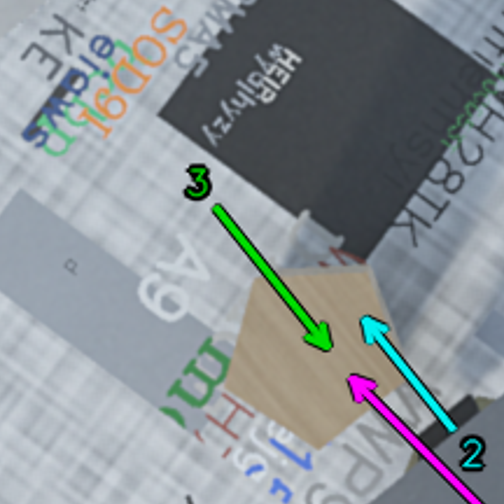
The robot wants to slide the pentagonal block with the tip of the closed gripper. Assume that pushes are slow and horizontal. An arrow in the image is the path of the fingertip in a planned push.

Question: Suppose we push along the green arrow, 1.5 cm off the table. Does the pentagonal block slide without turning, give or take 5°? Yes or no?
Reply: Yes
